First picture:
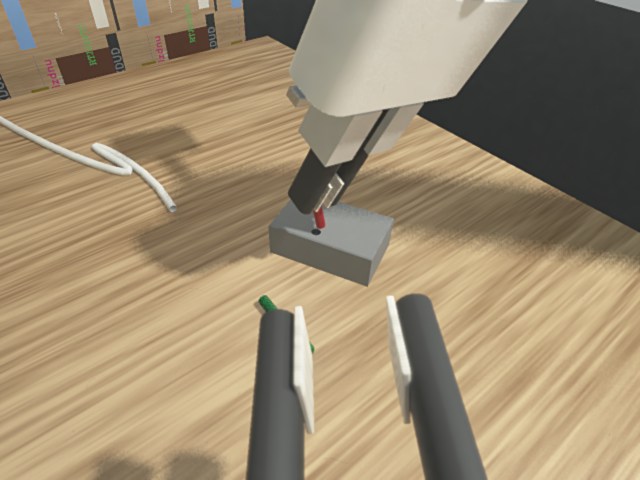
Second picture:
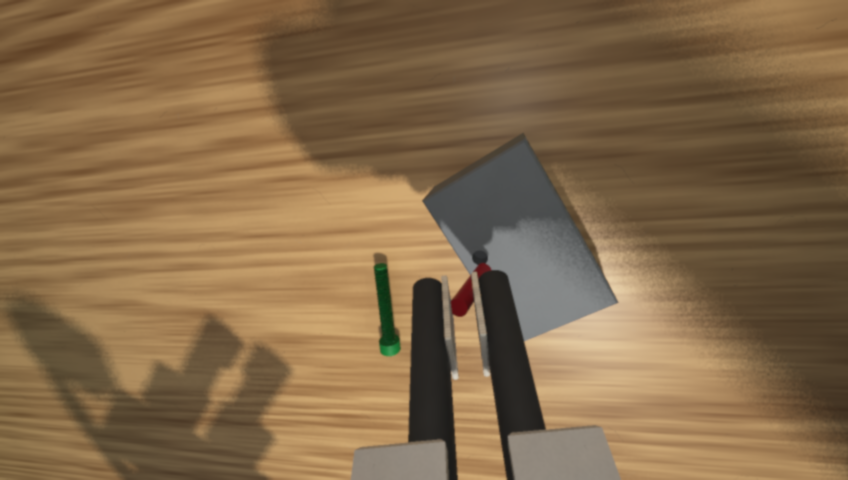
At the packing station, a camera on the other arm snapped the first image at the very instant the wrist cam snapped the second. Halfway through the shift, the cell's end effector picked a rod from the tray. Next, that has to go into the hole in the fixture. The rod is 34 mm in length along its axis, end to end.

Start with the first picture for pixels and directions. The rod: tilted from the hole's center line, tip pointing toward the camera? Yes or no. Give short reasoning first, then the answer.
If it were straight, the rod would be seen about 49° from end-on
It's seen about 44° from end-on
Its back end leans 49 - 44 = 5° toward the camera, so its tip points away from the camera
So: no

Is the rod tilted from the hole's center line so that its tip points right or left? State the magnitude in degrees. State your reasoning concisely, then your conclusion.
Tip at (320, 225)
10 mm back along its center line: (318, 215)
If it were straight, that would be at (321, 214)
The difference has a component of 2.4 px left
At about 1.39 px/mm, that's 2.4 / 1.39 = 1.7 mm
Its back end leans asin(1.7 / 10) = 10° that way, so its tip points right
So: right, 10 deg

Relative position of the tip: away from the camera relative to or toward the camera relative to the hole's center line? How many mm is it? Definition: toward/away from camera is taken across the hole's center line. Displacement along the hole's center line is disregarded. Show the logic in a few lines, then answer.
The first picture: tip at (320, 225), hole at (316, 232)
The second picture: tip at (483, 270), hole at (479, 257)
Let g be the gap along the axis, d the offset away from the first picture's camera, and s the offset to the right in the first picture
s ≈ 3.4 mm
In the first picture it looks 5.1 mm out along the axis: 0.74 g + 0.67 d = 5.1
In the second picture it looks 5.1 mm out along the axis: 0.4 g - 0.83 d + 0.39 s = 5.1
Solving: g = 7.7 mm, d = -0.9 mm
So: toward, 0.9 mm

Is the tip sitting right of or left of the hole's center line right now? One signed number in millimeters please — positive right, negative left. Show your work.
Tip at (320, 225), hole at (316, 232)
Gap along the axis ≈ 7.6 mm
Pushed straight in, it lands at (320, 232)
Its miss has a component of 4.6 px right
Scale that way ≈ 1.34 px/mm
Offset = 4.6 / 1.34 = 3.4 mm
So: 3.4
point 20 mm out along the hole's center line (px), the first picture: (316, 211)
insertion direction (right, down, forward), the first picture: [-0.03, 0.73, 0.68]
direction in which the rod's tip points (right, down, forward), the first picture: [0.15, 0.66, 0.74]
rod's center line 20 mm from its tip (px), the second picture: (470, 290)
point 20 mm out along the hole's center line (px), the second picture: (475, 277)
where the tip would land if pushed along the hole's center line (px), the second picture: (485, 263)
